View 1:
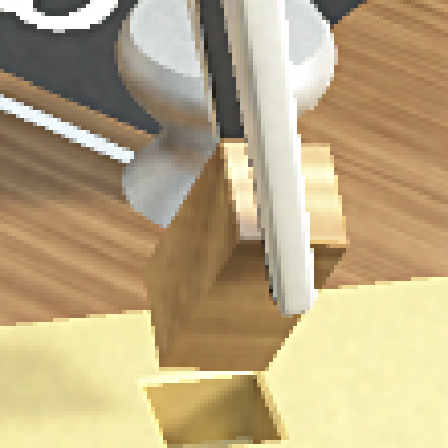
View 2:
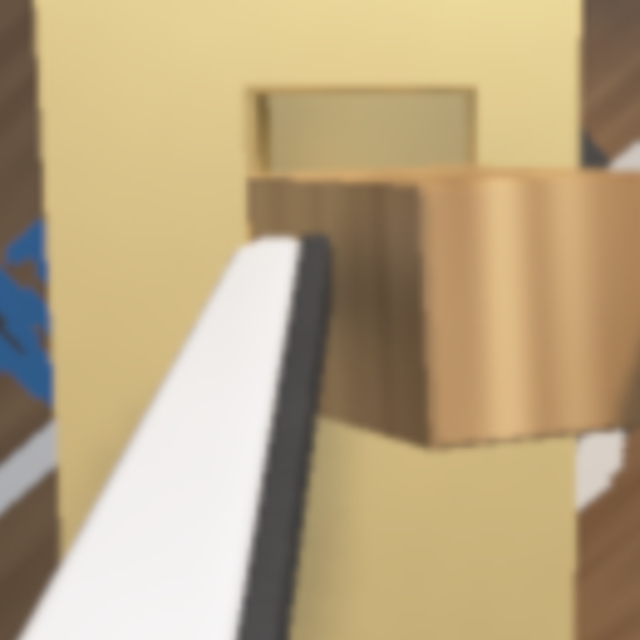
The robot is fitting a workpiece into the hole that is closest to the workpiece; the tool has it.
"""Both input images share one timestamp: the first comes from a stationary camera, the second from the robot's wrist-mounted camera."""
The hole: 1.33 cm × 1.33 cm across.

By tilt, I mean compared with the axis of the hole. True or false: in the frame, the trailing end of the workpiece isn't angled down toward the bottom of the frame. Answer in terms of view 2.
True
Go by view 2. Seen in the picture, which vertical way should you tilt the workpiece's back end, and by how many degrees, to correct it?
Down, 11°
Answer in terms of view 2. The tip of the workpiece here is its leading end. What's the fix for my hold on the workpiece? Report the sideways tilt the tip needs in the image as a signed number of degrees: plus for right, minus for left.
24°
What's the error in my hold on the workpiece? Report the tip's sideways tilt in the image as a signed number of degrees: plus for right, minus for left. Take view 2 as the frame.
-24°
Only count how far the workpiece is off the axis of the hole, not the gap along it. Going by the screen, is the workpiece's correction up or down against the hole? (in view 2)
The correction is up on the screen.
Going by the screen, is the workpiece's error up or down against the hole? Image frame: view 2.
The error is down on the screen.
